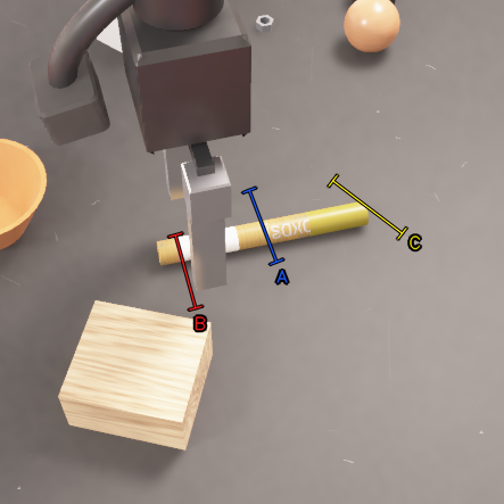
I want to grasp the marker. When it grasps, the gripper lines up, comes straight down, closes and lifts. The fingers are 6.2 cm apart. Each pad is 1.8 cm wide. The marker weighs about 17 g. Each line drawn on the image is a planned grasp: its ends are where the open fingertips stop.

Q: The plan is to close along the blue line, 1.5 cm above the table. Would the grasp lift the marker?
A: No
